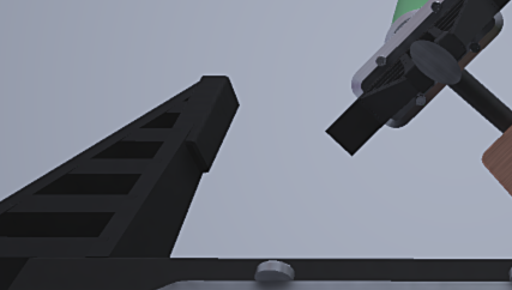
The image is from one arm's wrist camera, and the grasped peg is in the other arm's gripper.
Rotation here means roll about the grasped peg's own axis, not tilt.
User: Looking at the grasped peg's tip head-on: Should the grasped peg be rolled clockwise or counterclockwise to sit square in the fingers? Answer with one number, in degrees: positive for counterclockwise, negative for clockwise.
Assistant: -8
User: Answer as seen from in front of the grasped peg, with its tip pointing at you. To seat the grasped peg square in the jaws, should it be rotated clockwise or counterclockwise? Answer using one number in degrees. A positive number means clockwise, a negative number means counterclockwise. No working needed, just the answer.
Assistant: 8
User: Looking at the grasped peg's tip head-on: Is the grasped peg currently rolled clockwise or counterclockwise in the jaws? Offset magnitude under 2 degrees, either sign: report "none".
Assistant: Counterclockwise
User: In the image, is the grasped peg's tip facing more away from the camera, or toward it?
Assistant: Toward
